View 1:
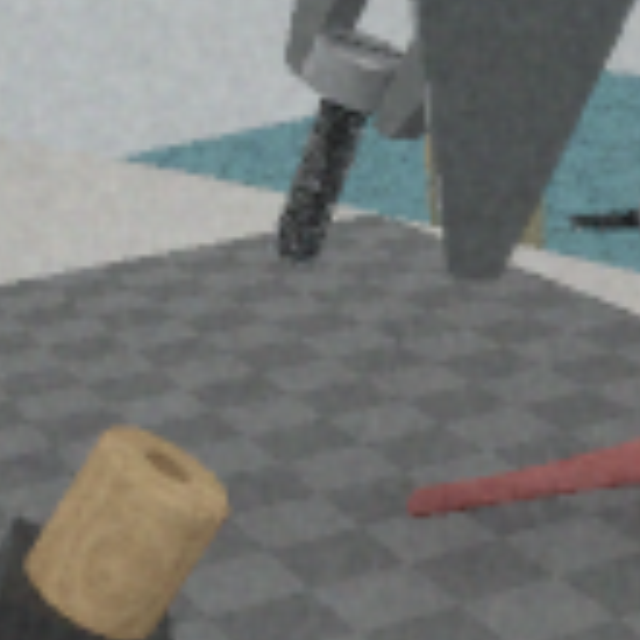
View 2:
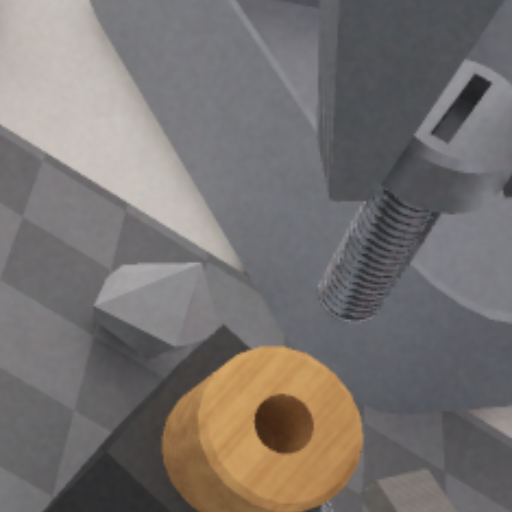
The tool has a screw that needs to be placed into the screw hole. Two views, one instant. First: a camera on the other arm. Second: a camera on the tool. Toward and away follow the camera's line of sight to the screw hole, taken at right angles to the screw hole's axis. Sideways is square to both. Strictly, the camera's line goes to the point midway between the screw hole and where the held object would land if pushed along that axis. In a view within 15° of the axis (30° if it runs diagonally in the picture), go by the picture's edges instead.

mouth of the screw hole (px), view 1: (167, 466)
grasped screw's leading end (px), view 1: (292, 254)
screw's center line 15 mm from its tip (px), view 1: (334, 139)
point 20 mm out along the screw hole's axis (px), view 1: (250, 334)
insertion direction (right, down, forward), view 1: [-0.50, 0.81, 0.30]
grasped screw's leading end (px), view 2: (347, 297)
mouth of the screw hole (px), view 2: (283, 423)
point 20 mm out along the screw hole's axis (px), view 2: (344, 392)
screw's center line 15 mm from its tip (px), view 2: (406, 200)
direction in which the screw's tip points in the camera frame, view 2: [-0.07, 0.53, 0.85]
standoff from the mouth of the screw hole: 32.4 mm
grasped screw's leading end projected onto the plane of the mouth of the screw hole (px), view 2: (249, 367)
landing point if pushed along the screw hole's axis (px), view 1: (151, 478)
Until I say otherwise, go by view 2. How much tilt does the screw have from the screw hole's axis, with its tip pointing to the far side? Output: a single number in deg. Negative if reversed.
-10
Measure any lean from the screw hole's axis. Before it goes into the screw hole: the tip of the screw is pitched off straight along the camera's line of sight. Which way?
Toward the lens
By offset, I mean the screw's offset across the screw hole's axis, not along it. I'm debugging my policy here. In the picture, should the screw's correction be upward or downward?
Downward
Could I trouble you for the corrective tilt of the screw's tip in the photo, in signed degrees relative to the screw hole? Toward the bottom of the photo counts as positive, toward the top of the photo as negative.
-15°
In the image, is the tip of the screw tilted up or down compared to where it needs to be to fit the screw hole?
down
